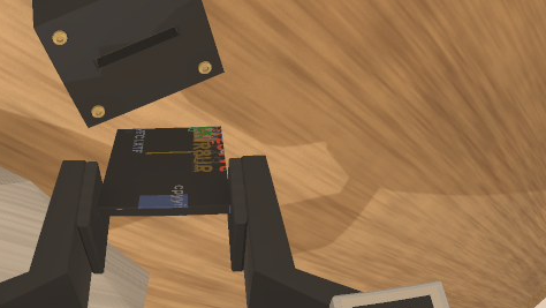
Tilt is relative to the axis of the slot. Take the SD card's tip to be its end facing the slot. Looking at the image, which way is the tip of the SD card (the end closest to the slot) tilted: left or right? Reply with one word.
right
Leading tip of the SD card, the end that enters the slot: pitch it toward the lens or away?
Toward the lens
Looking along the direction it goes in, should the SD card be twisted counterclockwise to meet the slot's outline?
Yes.
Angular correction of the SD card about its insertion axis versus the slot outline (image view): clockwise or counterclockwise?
counterclockwise
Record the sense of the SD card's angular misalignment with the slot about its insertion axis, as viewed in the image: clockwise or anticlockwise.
clockwise
